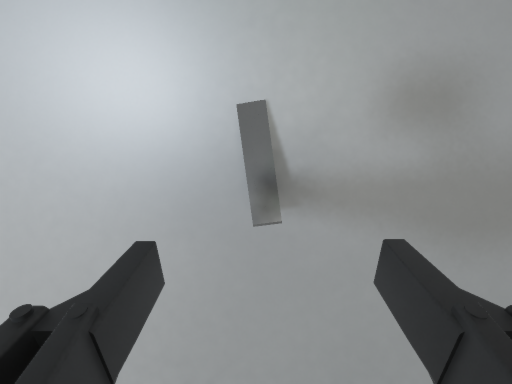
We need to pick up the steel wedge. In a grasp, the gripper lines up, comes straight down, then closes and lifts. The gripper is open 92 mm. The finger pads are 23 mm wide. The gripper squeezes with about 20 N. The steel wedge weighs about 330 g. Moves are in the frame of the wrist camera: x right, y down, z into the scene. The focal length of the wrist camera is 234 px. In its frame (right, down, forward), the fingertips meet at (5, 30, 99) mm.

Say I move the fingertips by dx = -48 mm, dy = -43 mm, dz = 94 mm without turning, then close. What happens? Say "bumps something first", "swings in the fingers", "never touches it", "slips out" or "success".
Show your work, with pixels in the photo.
Open fingertips: (148, 176) and (259, 175)
Their height above the table: 16 mm
Way in: a finger hits the steel wedge at (269, 193).
Answer: bumps something first

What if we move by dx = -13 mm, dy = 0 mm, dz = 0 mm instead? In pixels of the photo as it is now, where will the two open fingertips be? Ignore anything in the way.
(130, 263) and (347, 262)

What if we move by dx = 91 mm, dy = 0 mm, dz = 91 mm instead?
(317, 229) and (431, 228)

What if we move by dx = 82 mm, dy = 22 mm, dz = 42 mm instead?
(323, 278) and (477, 277)

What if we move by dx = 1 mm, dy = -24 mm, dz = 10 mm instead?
(170, 206) and (369, 204)

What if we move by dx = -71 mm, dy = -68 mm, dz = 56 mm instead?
(87, 135) and (225, 133)

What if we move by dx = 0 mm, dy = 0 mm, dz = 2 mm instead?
(162, 262) and (375, 261)
